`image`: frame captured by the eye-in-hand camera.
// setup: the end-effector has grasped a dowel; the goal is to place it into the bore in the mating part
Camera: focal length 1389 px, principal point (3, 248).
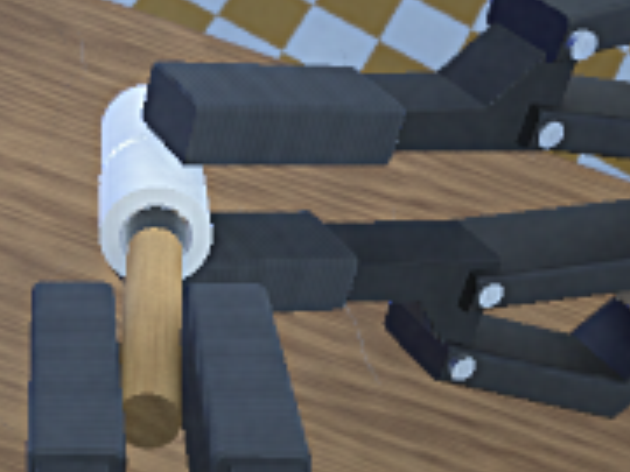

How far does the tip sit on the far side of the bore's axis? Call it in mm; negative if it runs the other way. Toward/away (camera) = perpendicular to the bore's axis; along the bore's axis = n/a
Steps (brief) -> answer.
Tip at (154, 252), bore at (155, 237)
Gap along the axis ≈ 1.9 mm
Pushed straight in, it lands at (154, 246)
Its miss has a component of 9.0 px to the far side
Scale that way ≈ 6.08 px/mm
Offset = 9.0 / 6.08 = 1.5 mm
=> 1.5
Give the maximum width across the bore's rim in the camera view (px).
63
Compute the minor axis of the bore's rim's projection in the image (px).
55
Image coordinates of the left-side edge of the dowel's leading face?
(127, 253)
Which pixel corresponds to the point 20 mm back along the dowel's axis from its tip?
(151, 324)
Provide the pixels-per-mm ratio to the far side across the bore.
6.1
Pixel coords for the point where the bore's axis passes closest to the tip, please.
(156, 243)
